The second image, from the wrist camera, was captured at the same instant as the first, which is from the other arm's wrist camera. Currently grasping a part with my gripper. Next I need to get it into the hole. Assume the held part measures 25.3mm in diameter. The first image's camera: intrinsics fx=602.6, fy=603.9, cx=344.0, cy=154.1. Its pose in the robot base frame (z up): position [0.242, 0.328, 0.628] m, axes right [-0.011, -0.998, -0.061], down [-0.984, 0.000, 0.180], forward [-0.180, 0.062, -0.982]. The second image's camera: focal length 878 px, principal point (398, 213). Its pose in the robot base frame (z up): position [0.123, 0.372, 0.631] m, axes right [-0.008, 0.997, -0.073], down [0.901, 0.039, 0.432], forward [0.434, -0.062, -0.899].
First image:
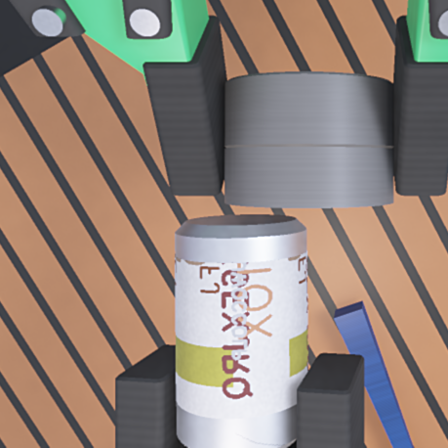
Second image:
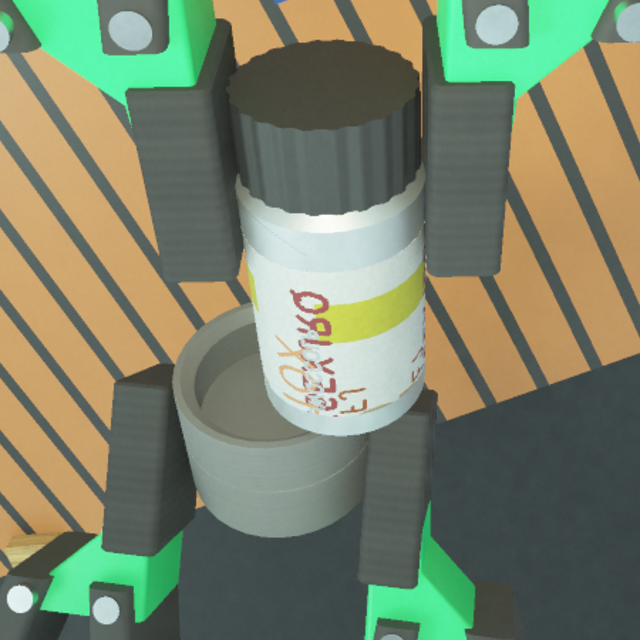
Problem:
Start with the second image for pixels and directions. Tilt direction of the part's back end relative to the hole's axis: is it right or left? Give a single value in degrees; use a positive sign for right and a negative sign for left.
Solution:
0
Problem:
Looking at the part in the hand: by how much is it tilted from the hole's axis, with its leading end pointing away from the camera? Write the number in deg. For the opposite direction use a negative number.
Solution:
-1
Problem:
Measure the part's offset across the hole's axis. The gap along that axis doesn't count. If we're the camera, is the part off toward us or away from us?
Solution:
toward us
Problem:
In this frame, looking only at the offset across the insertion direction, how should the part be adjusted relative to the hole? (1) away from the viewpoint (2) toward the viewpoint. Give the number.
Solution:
1
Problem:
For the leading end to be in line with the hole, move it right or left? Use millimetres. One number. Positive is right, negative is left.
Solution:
-11.2
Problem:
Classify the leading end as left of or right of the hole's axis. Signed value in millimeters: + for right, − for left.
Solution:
+11.2
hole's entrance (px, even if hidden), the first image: (309, 202)
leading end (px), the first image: (241, 219)
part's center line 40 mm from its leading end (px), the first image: (243, 425)
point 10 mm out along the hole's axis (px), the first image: (309, 251)
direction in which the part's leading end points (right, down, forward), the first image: [-0.01, -1.00, 0.00]
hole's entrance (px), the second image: (275, 366)
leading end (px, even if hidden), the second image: (346, 381)
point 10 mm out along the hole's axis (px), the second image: (269, 322)
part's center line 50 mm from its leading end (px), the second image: (325, 106)
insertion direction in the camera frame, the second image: [0.01, 0.80, 0.60]
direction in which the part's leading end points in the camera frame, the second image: [0.02, 0.81, 0.59]
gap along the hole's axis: 3.1 mm
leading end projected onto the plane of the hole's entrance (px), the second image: (346, 394)
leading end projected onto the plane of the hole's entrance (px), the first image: (241, 203)
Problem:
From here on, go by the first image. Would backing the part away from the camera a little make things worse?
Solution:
No
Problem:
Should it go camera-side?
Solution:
No.
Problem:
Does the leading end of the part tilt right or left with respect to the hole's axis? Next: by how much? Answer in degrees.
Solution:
left, 1°
